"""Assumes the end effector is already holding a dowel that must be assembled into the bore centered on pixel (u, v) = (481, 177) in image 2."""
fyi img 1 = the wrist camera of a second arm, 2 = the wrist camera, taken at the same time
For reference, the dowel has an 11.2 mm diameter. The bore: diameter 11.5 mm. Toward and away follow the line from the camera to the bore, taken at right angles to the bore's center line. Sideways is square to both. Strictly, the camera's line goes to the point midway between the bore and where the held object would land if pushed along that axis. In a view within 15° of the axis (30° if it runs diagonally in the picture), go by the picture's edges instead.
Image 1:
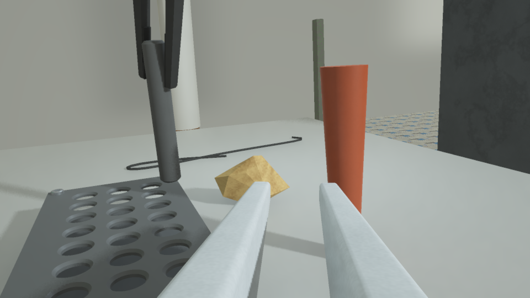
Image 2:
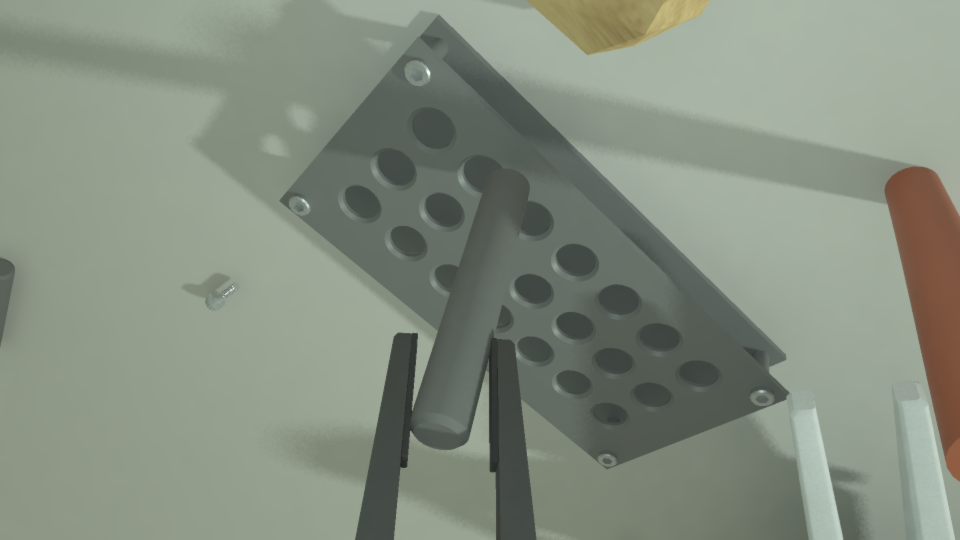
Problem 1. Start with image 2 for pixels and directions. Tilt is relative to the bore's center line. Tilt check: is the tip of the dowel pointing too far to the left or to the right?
left
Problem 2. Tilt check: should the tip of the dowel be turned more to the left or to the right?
right
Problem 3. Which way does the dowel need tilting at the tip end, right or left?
Right
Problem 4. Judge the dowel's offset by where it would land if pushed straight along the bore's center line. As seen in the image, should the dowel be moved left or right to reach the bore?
Left
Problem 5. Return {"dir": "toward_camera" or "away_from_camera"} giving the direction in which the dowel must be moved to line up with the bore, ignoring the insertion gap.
{"dir": "away_from_camera"}
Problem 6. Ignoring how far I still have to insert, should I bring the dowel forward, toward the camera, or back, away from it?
I should bring it back.
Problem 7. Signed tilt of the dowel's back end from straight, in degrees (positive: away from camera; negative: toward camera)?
+4°
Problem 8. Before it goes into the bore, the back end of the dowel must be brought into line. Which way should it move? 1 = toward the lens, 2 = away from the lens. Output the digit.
1
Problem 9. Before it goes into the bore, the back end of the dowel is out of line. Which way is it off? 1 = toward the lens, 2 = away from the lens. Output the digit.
2
